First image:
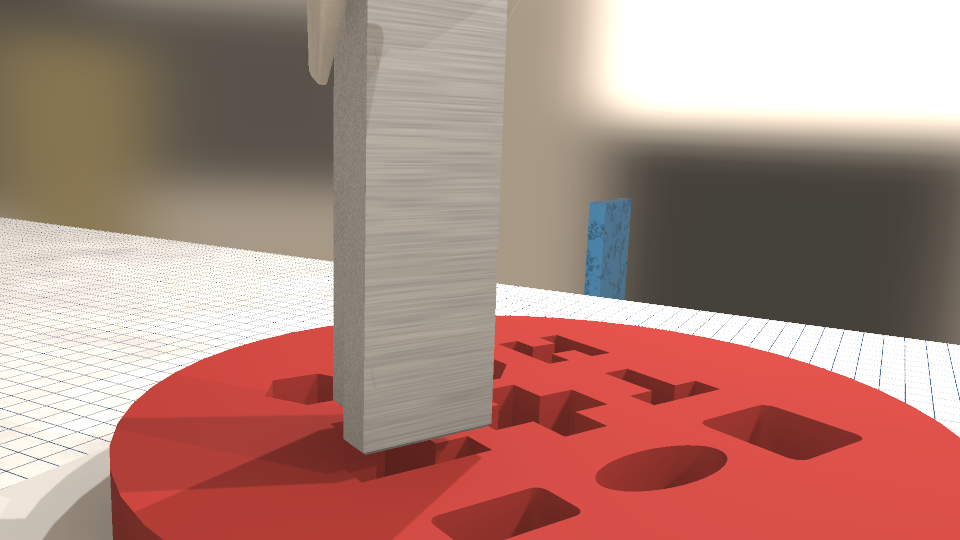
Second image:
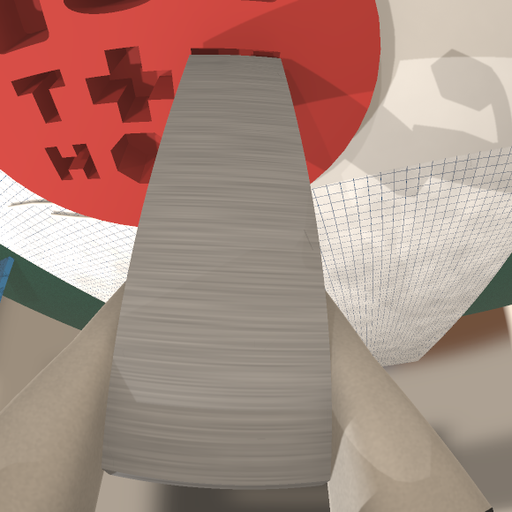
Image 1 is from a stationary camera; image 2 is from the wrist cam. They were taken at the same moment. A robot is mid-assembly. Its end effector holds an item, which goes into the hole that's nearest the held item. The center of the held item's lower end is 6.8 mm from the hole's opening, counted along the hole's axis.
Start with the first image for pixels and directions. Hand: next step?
It's lined up and straight, so guide it straight in.
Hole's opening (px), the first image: [392, 440]
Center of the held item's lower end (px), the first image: [393, 418]
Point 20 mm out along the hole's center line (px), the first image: [393, 375]
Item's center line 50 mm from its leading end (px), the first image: [395, 250]
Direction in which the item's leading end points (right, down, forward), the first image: [-0.03, 0.98, 0.17]
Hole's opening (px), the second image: [234, 85]
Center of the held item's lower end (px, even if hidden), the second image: [233, 91]
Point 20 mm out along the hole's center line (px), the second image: [233, 104]
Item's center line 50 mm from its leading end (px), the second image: [231, 154]
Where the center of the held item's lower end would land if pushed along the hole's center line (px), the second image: [234, 84]
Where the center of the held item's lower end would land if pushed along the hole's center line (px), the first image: [392, 440]
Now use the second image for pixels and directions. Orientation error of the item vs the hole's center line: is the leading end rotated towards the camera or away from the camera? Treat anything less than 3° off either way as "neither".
neither
